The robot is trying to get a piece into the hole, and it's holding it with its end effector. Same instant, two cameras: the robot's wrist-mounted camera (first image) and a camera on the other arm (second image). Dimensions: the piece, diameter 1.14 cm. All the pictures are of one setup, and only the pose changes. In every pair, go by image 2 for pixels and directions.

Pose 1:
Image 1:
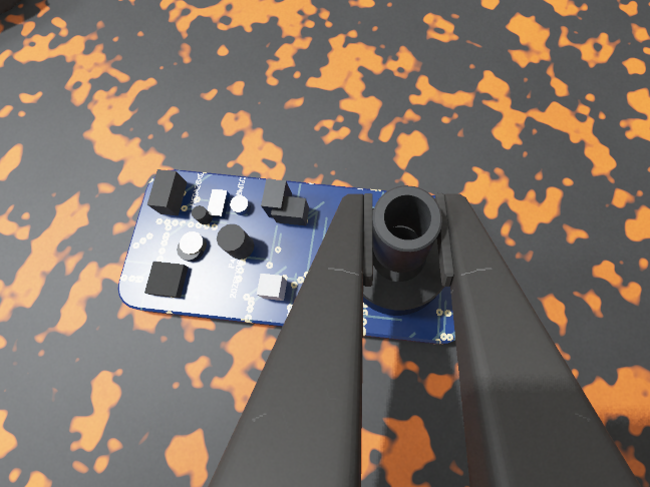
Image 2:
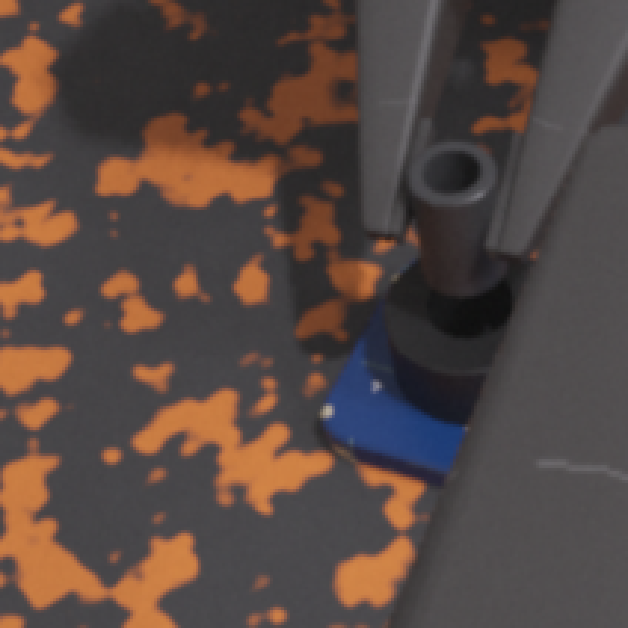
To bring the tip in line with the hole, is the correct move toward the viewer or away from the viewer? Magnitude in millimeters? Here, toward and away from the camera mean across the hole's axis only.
0 mm

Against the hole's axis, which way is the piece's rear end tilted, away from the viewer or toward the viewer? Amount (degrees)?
0 degrees

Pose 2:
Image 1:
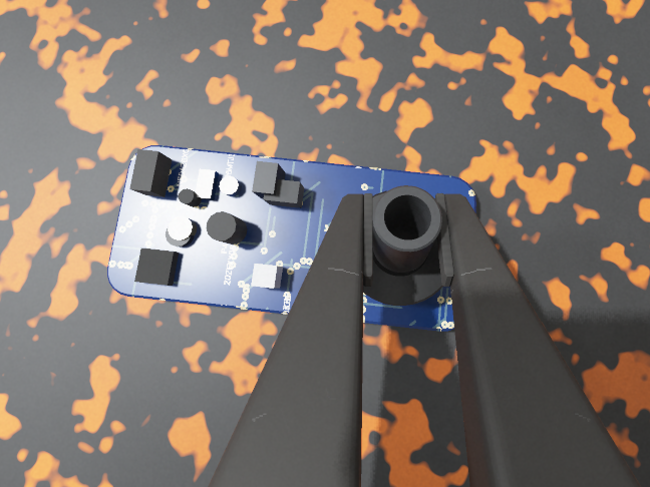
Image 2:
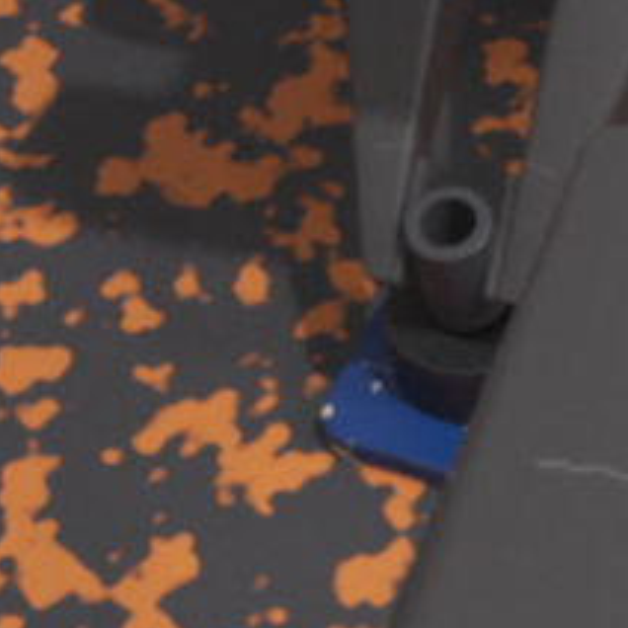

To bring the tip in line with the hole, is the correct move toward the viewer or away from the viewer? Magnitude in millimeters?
0 mm

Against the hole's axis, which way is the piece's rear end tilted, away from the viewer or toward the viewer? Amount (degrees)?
toward, 9 degrees
